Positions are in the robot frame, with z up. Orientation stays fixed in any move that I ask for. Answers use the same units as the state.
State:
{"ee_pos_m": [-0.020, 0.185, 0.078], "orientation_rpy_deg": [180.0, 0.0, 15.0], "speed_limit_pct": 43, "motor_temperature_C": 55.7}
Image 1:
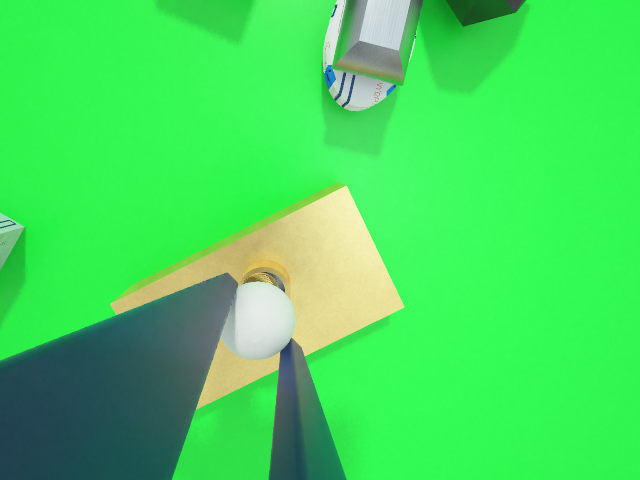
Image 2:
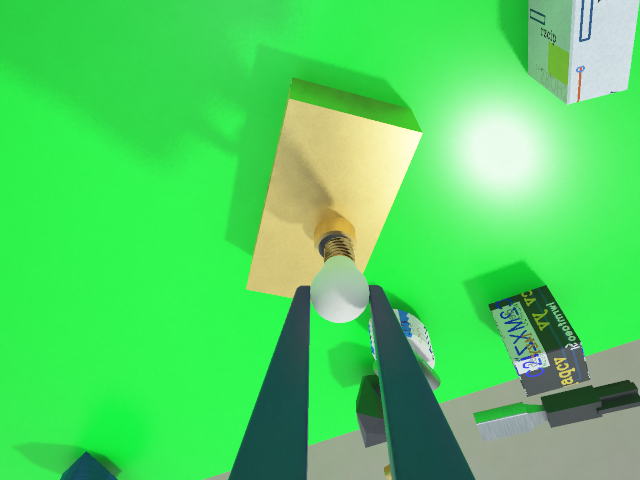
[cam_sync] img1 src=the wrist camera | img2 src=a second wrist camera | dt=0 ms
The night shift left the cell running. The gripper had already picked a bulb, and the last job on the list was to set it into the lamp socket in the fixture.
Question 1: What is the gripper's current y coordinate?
0.185
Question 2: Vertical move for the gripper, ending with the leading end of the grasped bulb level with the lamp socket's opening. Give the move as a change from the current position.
[0.000, 0.000, 0.000]
